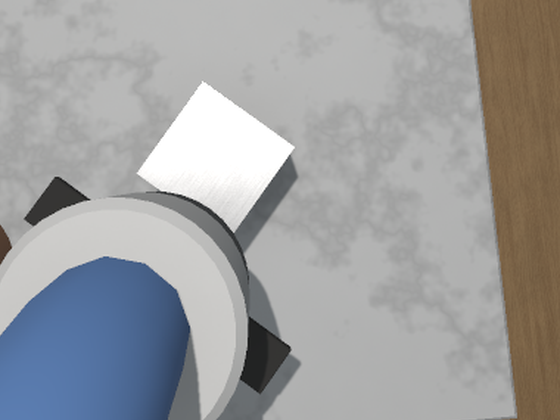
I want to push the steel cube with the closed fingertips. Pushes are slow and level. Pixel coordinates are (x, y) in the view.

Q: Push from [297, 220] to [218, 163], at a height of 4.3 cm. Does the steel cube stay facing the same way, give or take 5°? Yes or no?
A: Yes
